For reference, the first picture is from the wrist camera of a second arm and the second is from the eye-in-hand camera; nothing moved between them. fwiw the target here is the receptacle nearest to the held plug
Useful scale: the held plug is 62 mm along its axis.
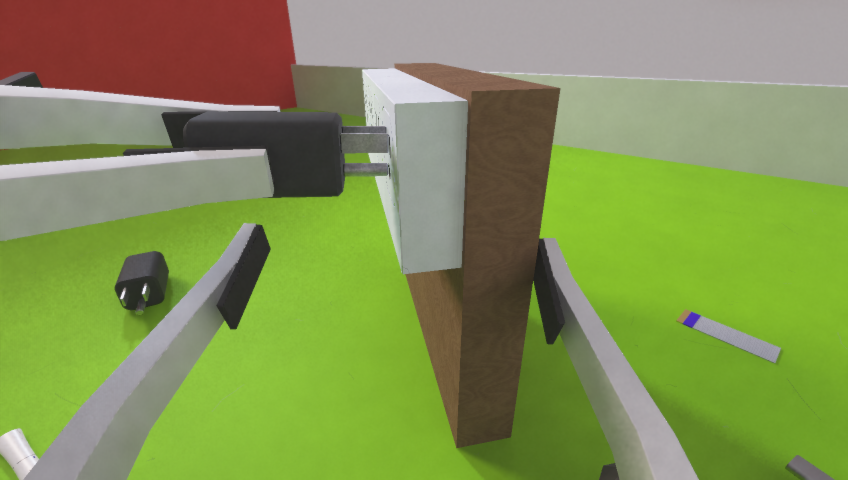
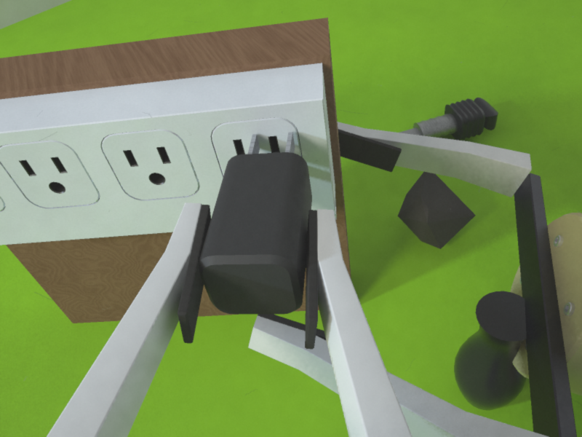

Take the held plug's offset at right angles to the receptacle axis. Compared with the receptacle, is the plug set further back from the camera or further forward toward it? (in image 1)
Further forward
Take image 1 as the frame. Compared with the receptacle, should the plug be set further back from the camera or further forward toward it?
Further back
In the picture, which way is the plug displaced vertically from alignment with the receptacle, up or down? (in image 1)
Up
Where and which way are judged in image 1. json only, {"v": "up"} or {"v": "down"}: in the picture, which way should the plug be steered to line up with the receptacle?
{"v": "down"}
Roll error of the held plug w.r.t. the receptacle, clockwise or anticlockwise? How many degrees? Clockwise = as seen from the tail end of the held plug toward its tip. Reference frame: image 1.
0.3° clockwise
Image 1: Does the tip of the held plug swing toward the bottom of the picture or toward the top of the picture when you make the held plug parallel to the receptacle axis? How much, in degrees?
3.2° up
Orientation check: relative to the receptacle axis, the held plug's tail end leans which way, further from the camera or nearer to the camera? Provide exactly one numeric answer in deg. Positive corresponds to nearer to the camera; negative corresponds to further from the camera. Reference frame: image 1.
-2.8
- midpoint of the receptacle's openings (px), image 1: [388, 156]
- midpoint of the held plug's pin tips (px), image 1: [387, 153]
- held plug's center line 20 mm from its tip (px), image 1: [330, 153]
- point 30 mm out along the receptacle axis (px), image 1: [306, 161]
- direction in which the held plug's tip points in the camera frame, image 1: [0.99, -0.04, 0.13]
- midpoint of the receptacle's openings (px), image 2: [259, 157]
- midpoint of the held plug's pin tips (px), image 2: [276, 151]
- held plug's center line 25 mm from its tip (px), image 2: [267, 198]
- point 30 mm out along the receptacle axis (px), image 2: [252, 217]
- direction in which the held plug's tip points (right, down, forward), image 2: [0.09, -0.71, 0.70]
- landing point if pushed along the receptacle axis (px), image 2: [276, 149]
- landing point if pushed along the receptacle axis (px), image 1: [390, 153]
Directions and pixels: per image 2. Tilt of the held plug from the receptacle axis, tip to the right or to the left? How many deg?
4.0° right
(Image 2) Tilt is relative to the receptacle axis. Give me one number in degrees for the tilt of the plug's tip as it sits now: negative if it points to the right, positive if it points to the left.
-4.0°
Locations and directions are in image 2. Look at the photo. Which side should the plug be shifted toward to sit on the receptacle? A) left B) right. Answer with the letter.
A
